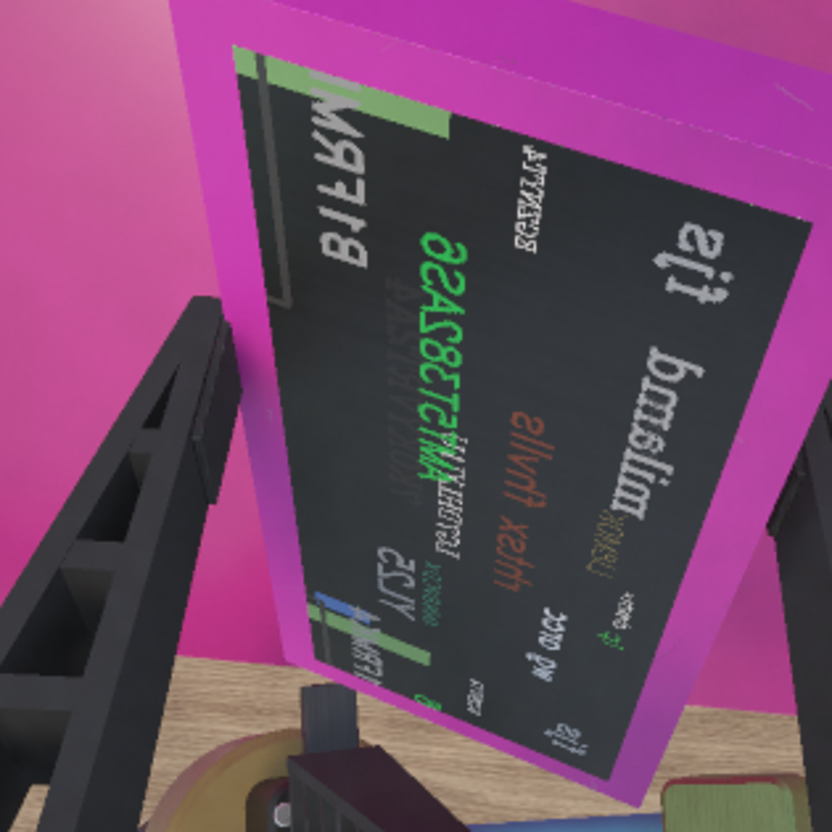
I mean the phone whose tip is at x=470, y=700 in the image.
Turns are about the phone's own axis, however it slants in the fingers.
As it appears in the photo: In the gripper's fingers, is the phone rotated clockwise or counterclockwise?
Clockwise
